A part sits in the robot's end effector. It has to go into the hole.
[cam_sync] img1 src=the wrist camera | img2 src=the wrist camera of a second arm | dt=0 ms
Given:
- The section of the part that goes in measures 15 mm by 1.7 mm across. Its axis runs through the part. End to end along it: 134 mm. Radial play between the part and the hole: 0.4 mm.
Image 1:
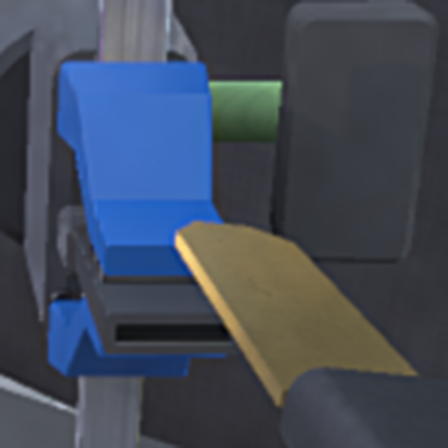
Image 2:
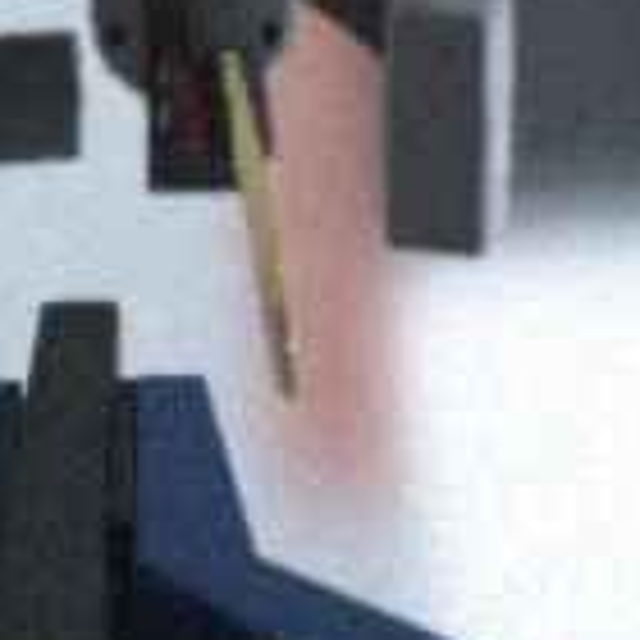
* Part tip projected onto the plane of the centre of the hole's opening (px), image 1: [221, 226]
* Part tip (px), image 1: [221, 226]
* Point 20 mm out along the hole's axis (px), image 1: [203, 389]
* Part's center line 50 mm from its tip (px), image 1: [328, 362]
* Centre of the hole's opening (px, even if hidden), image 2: [84, 420]
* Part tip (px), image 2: [285, 353]
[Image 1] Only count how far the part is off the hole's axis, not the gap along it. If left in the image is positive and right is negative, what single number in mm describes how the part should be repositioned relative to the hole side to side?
+5 mm
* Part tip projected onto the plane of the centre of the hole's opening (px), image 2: [286, 354]
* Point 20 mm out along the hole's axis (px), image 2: [94, 304]
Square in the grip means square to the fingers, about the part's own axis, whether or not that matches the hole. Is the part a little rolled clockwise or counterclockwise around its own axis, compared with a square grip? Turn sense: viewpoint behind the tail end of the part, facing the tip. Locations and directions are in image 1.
Clockwise
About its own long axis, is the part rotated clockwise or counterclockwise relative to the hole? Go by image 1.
Clockwise
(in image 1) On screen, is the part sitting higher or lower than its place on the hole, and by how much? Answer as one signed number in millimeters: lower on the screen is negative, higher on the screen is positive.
+15 mm
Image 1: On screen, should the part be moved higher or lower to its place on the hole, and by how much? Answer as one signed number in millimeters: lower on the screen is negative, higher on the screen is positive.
-15 mm
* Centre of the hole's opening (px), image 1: [175, 334]
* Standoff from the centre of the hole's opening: 0 mm
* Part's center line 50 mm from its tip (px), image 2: [242, 141]
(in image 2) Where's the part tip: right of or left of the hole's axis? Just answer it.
Right
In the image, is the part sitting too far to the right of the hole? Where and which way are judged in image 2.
Yes
